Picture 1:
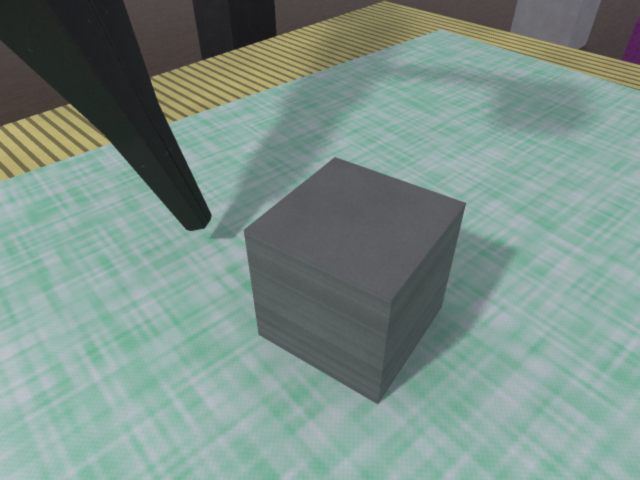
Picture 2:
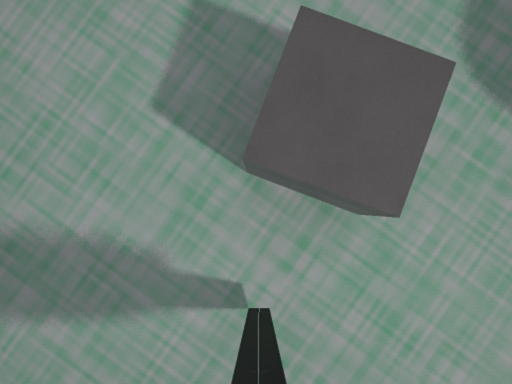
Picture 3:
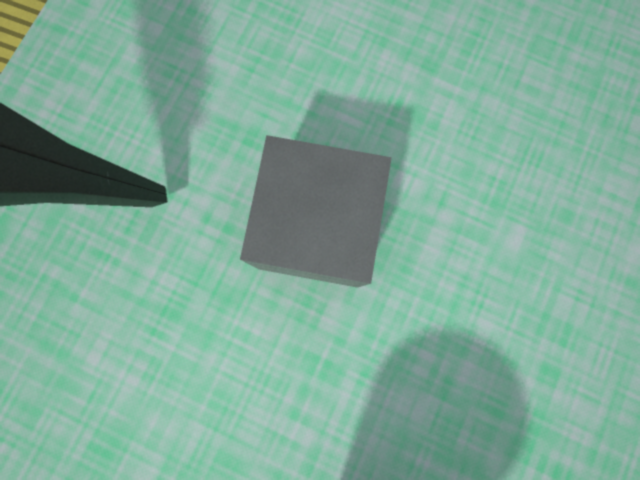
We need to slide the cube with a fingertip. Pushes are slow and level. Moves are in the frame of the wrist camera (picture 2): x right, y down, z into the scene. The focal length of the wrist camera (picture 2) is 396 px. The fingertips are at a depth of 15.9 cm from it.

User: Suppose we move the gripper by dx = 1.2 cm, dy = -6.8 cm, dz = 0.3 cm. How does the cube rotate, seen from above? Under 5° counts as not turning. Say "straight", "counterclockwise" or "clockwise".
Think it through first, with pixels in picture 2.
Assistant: The push goes from [258, 316] to [288, 146].
In picture 2, it goes mostly up.
The center of mass is at [333, 127]. Projected to the push's height, it's at [327, 133].
The push's line passes left of the center of mass.
Pushing up, left of the center of mass, turns it clockwise.
Answer: clockwise

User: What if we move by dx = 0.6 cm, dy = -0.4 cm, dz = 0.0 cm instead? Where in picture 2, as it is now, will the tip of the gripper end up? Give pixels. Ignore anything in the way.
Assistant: [274, 305]

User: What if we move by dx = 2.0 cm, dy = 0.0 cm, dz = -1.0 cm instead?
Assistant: [311, 324]
